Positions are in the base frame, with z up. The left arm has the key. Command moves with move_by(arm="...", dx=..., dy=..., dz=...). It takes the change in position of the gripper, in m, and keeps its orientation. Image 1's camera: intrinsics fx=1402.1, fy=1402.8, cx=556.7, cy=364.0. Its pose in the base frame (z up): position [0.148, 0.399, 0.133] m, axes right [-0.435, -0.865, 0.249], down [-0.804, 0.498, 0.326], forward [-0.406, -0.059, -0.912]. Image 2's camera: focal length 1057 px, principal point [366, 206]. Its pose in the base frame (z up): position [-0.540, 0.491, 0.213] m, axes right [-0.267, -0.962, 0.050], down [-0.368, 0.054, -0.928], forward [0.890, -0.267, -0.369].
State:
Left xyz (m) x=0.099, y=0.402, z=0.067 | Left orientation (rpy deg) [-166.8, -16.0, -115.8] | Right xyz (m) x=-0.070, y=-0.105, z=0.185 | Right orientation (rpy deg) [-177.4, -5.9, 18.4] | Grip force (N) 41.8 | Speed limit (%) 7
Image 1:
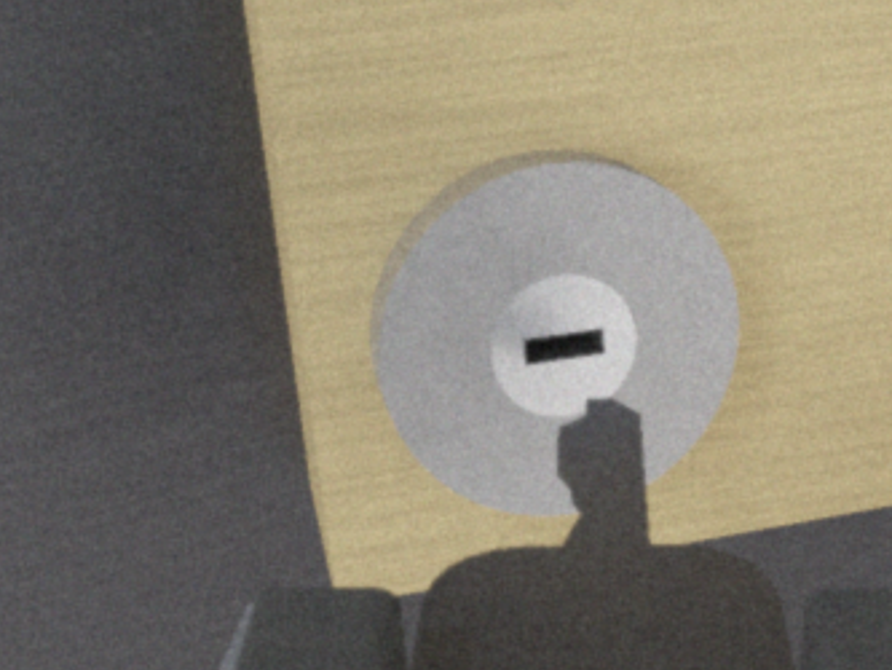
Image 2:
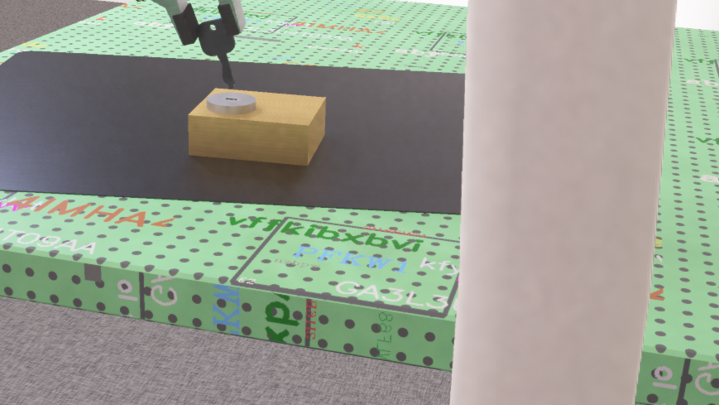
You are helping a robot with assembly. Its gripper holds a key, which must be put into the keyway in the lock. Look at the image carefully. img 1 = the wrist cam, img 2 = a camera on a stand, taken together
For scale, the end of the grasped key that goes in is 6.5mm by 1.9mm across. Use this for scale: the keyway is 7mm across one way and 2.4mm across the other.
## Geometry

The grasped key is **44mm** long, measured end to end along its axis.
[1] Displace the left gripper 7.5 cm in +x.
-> move_by(arm="left", dx=0.075, dy=0.000, dz=0.000)
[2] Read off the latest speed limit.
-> 7%
